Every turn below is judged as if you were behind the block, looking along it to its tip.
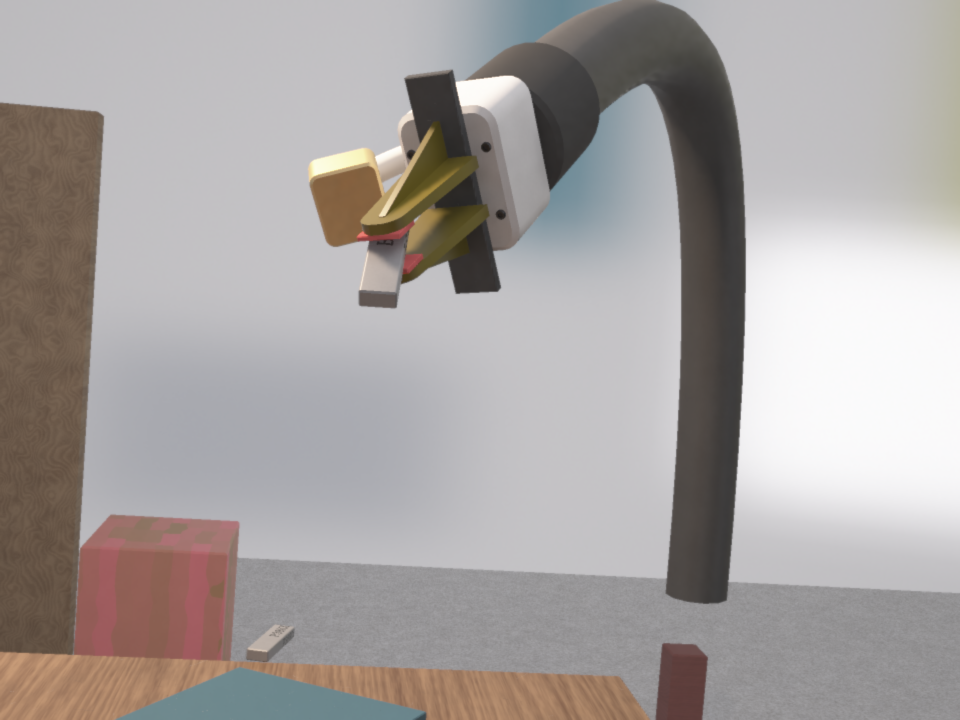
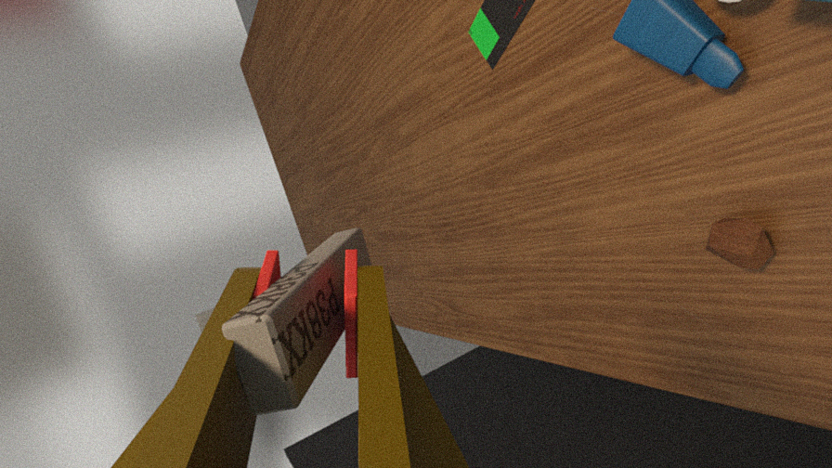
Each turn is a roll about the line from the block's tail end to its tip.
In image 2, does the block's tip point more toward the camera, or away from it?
away

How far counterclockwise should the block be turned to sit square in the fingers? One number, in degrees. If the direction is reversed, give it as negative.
-16
